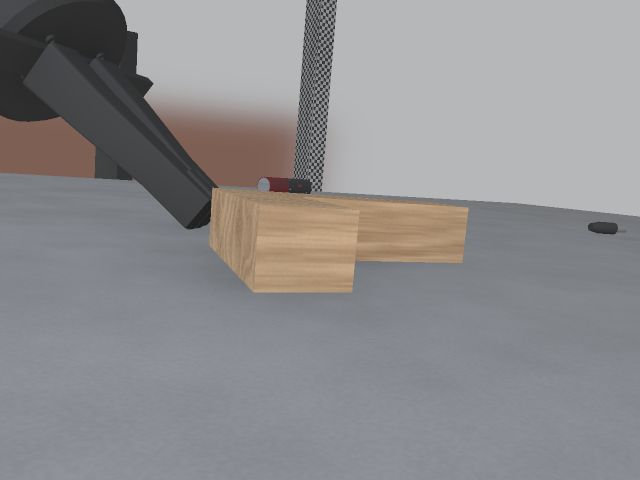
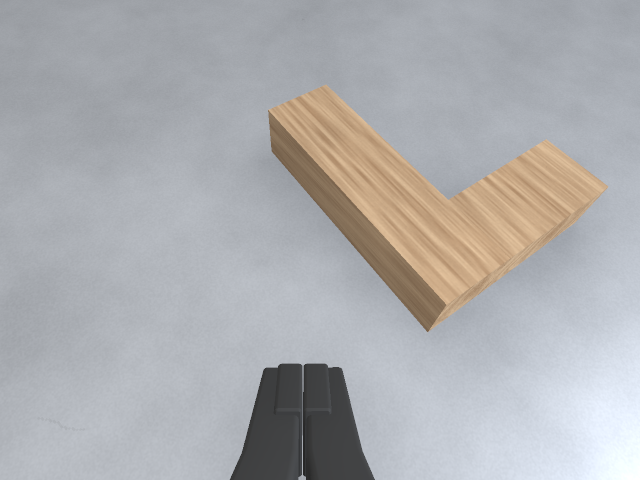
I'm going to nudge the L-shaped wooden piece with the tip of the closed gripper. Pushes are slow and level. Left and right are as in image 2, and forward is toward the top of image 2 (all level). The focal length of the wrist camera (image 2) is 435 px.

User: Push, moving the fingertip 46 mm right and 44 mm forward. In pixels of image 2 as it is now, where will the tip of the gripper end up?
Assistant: [443, 260]

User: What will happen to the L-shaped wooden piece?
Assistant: It slides, and turns counterclockwise by about 25° (seen from above).

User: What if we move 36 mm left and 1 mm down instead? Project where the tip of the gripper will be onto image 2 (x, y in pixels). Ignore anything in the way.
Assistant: [173, 394]

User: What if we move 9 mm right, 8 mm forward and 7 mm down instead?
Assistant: [332, 371]

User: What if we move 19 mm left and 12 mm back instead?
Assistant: [228, 439]

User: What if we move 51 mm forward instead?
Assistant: [306, 239]
